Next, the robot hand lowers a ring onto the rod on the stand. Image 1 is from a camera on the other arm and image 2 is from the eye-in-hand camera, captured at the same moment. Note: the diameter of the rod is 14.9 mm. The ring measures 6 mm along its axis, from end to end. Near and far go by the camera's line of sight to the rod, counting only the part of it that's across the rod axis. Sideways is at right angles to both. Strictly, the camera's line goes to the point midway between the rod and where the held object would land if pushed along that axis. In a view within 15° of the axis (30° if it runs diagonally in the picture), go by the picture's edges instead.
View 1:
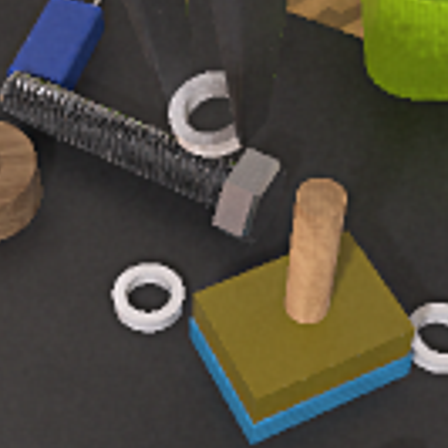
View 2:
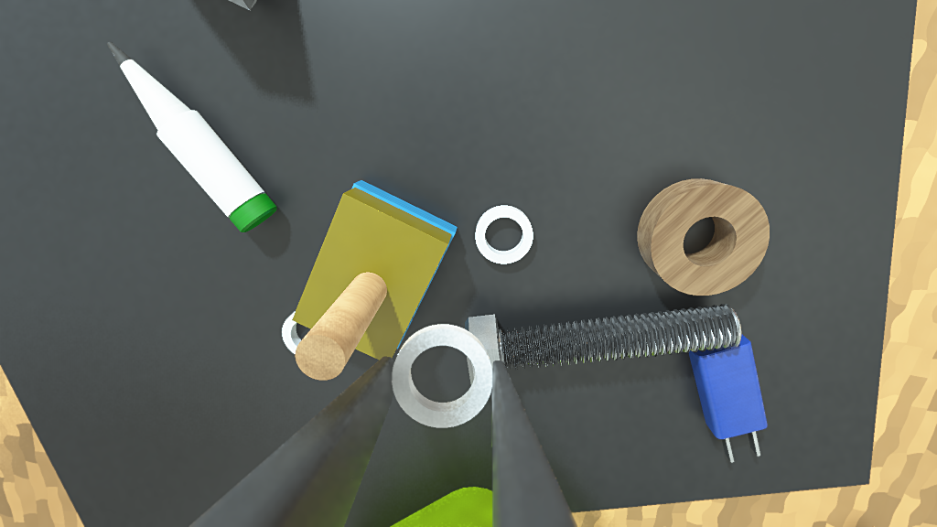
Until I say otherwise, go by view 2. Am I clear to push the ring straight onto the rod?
Not yet. Swing the ring's back end 14° to the far side, pivoting on its leading end. Shift the ring 32.7 mm left and 18.2 mm to the far side. Then push it straight on.
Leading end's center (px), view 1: [215, 120]
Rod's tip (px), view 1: [321, 197]
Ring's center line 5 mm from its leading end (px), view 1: [212, 110]
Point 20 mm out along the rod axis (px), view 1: [327, 153]
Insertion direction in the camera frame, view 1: [-0.01, 0.55, 0.83]
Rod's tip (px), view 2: [320, 358]
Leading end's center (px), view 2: [443, 371]
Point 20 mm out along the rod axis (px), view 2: [292, 396]
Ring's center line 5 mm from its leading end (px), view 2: [442, 377]
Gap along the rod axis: 10.7 mm
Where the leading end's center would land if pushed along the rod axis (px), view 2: [446, 352]
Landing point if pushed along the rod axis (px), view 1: [215, 144]

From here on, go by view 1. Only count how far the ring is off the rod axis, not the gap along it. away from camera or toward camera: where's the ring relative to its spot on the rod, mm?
away from camera, 17.9 mm

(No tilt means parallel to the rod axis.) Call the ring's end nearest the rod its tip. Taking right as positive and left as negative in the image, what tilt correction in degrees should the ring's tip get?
-11°

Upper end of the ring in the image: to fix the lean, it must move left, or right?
right
